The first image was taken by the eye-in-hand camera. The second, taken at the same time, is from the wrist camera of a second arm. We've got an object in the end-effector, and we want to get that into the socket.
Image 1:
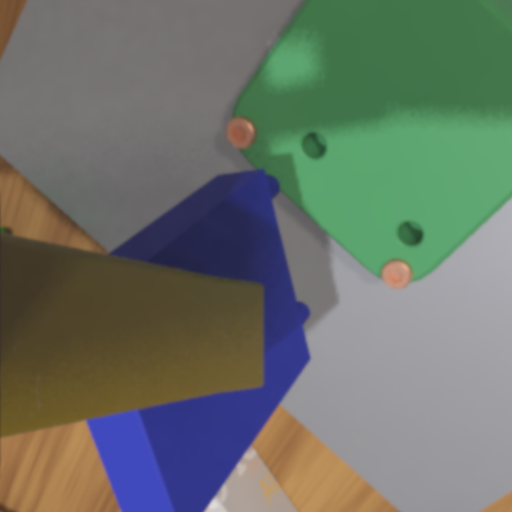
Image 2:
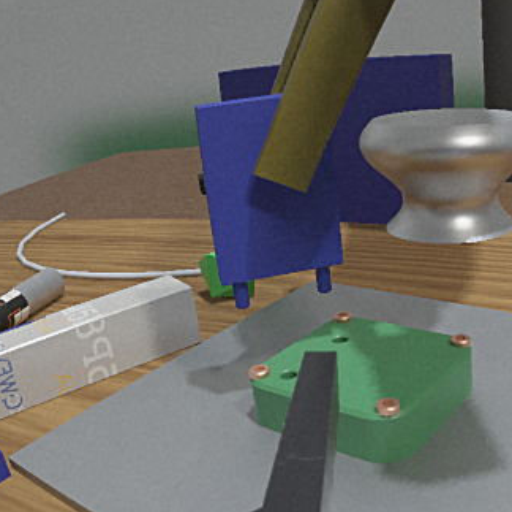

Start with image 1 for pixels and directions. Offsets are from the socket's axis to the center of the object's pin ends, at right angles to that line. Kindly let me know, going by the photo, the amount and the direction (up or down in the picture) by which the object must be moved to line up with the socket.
Up, 8.7 mm
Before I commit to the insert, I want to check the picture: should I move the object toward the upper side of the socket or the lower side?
Move it toward the upper side in the picture.
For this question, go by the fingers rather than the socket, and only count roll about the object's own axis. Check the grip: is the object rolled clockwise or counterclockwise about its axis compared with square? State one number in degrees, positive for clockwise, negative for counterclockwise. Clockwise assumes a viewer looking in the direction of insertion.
0
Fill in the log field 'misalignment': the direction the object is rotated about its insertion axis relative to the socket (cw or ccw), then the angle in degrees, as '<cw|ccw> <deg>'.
cw 39
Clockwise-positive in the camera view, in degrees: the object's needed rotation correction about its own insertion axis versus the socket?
-39°
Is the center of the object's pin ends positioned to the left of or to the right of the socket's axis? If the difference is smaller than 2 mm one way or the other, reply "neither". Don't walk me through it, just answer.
Left
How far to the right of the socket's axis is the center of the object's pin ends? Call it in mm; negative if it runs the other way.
-10.9
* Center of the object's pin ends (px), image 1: (285, 249)
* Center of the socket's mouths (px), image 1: (361, 190)
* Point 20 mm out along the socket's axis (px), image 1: (331, 224)
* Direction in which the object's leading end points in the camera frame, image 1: [0.37, -0.47, 0.80]
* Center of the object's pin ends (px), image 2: (284, 299)
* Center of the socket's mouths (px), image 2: (315, 356)
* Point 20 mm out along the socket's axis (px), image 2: (308, 299)
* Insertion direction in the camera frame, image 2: [0.07, 0.90, 0.44]
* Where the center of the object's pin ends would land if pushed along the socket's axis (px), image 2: (290, 344)
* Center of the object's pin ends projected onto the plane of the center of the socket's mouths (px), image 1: (312, 221)
